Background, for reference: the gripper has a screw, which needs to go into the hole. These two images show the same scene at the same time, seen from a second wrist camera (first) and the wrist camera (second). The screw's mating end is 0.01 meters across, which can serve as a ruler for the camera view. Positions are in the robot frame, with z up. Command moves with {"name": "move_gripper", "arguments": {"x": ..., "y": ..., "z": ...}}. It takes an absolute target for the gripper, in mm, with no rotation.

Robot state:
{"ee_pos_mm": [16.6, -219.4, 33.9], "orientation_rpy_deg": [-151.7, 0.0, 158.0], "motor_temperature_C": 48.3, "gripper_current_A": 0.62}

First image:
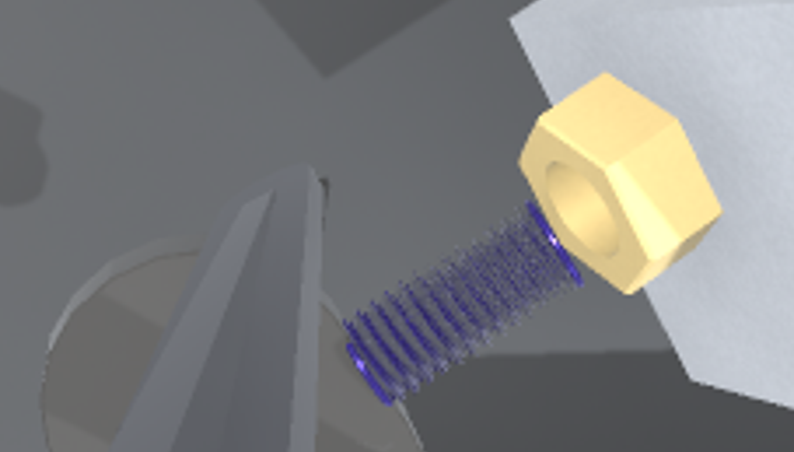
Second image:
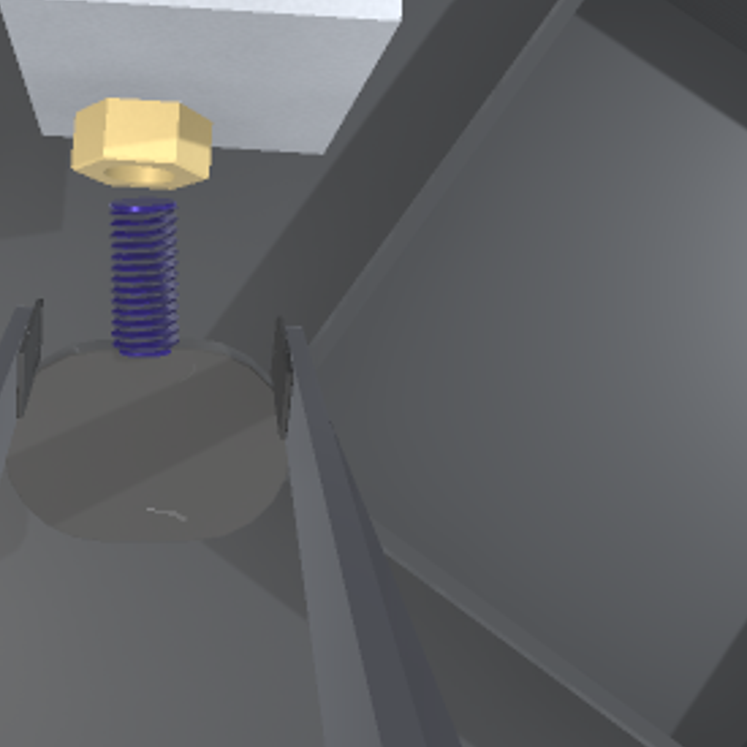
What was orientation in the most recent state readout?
[-151.7, 0.0, 158.0]
